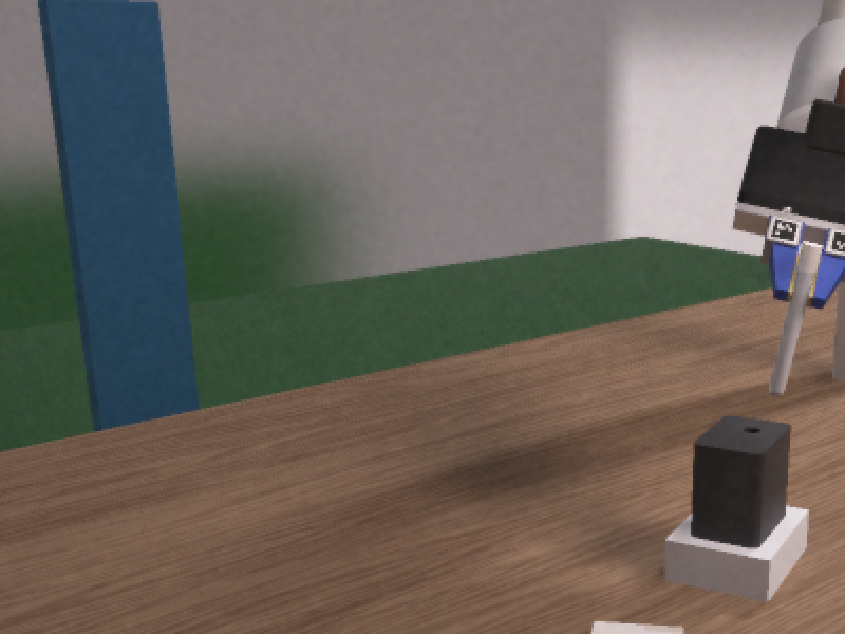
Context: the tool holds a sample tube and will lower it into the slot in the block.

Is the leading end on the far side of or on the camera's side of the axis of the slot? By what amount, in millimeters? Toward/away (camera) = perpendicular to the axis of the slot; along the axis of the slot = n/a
Hard to tell from this view: probably between 6.0 mm to the camera's side and 10.0 mm to the far side. I'd look again from closer, or from another side.
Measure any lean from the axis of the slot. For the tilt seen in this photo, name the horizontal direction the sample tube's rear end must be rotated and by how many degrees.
Left, 10°
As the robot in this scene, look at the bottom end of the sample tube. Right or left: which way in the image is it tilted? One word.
left
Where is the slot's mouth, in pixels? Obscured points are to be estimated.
(751, 430)
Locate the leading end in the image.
(774, 395)
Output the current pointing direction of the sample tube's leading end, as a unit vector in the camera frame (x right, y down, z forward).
[-0.19, 0.94, 0.29]
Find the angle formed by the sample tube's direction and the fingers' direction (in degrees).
46 deg
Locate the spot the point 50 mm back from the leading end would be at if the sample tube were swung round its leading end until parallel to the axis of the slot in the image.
(779, 304)
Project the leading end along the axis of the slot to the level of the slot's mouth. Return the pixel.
(773, 429)
